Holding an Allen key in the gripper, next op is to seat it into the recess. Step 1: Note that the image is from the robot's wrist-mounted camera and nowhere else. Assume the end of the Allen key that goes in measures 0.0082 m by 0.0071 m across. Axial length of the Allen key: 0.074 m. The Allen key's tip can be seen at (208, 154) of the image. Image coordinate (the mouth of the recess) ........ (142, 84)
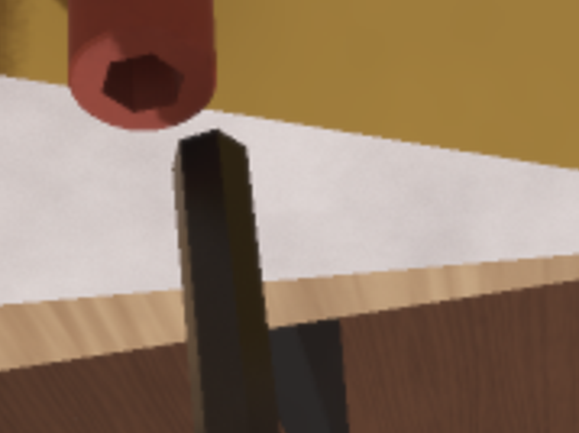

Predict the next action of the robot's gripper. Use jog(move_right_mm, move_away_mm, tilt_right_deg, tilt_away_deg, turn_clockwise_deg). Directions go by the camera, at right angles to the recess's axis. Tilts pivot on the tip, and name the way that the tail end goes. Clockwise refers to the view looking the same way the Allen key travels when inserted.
jog(-6.4, -6.0, -2, 6, 3)
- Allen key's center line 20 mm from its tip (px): (224, 307)
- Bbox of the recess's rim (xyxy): [102, 54, 183, 112]
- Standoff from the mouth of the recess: 4.0 mm
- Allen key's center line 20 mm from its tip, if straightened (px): (216, 320)
